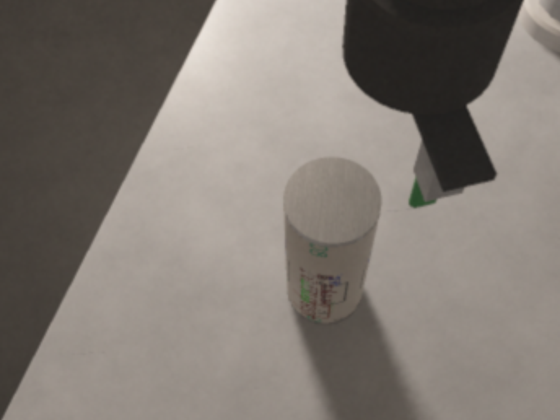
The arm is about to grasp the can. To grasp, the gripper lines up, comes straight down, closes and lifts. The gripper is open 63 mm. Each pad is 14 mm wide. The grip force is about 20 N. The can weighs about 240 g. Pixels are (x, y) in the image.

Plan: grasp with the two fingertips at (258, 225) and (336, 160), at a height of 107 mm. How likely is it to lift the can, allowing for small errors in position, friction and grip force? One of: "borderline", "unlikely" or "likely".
unlikely
